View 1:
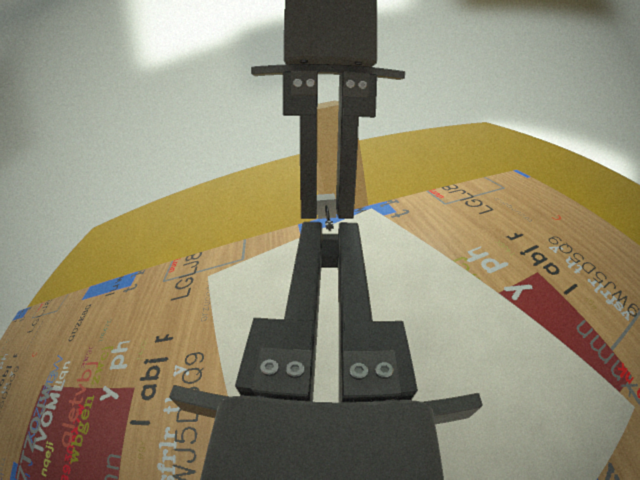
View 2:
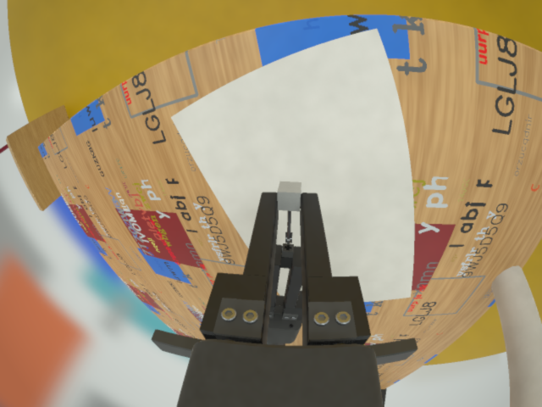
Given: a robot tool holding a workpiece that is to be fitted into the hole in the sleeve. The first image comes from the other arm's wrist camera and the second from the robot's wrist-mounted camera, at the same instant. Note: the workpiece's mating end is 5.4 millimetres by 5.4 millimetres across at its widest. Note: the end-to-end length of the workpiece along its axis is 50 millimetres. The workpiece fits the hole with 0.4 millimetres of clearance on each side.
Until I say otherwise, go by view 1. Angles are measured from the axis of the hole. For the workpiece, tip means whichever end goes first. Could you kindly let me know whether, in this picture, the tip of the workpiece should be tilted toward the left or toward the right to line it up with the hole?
The tip should be tilted toward the left.

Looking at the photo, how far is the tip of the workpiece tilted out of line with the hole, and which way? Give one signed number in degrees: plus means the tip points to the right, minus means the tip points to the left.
5°

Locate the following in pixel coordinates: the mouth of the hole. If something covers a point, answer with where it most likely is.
[330, 239]

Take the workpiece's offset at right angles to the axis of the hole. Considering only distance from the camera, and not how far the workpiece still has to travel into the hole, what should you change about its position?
Move it farther from the camera

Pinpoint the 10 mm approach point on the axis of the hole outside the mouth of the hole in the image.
[330, 231]

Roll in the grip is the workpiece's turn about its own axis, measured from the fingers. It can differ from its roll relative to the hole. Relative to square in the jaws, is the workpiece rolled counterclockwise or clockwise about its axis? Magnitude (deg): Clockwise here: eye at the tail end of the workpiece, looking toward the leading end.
Hard to tell from this view: somewhere between 21 degrees clockwise and 12 degrees counterclockwise. I'd look again from closer, or from another side.

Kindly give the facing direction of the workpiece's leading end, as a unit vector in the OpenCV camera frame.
[0.04, 0.46, -0.89]

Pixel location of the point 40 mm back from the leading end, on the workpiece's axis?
[326, 207]

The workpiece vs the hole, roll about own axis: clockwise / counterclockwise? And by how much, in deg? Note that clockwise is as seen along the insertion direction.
Can't tell exactly from this view: somewhere between 16 degrees clockwise and 18 degrees counterclockwise. A closer look or another angle would help.

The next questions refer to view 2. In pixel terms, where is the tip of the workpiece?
[288, 242]

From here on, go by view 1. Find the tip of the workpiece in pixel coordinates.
[329, 228]

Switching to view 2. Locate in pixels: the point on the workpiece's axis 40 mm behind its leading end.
[289, 199]

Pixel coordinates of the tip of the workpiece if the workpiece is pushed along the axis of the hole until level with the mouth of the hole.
[287, 249]

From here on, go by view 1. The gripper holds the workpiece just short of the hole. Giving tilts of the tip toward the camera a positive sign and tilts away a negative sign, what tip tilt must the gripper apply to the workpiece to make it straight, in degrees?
-5°

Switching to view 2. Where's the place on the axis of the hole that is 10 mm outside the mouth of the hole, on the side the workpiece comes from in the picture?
[289, 239]

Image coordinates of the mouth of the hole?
[288, 247]

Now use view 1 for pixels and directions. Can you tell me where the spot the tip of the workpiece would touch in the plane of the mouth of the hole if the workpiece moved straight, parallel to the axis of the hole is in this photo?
[329, 235]

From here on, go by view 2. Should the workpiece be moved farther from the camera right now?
Yes

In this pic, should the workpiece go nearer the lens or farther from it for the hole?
Farther
